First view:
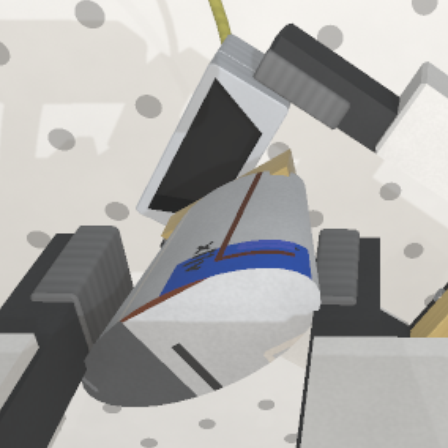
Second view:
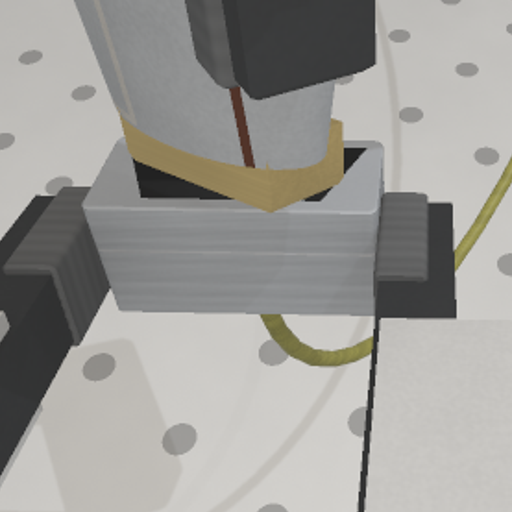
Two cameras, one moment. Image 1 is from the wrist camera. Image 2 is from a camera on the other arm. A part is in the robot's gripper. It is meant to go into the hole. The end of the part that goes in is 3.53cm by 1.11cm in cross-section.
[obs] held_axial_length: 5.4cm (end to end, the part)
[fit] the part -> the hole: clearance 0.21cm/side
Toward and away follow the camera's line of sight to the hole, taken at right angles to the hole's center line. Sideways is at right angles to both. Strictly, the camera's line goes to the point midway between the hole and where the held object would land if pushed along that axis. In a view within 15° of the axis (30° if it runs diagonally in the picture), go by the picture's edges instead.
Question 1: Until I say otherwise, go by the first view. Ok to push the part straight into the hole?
Not yet. Twist the part 27 degrees anticlockwise, as seen from its rear end. Shift the part 11 mm to the left. Then slide it straight in.
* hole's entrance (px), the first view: [208, 162]
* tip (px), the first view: [244, 198]
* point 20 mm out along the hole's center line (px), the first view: [189, 202]
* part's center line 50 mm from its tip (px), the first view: [201, 328]
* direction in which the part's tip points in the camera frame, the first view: [-0.03, -0.56, 0.82]
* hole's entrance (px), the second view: [240, 171]
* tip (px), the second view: [223, 167]
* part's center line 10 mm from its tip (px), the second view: [214, 109]
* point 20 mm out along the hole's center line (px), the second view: [220, 62]
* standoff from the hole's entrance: 9 mm
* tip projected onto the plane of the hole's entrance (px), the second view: [232, 212]
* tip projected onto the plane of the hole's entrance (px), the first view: [249, 182]

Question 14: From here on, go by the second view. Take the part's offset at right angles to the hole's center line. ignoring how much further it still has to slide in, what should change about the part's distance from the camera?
make it farther
